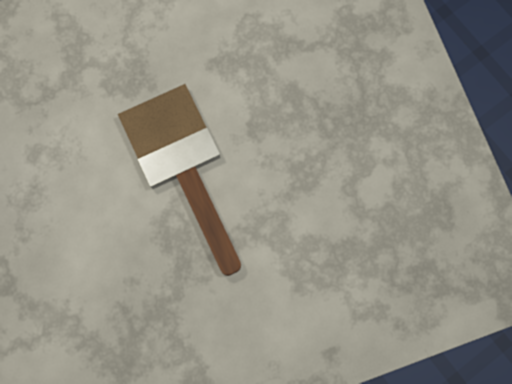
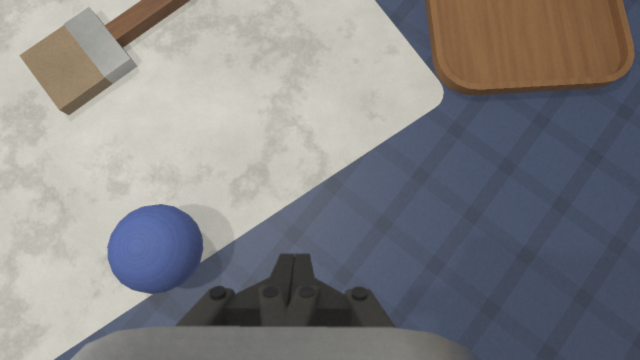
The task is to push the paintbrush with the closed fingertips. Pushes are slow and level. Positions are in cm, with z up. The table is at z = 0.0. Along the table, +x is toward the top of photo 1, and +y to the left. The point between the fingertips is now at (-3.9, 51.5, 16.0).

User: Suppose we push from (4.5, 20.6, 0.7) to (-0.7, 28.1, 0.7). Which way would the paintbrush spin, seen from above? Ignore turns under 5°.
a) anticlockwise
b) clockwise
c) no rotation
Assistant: b
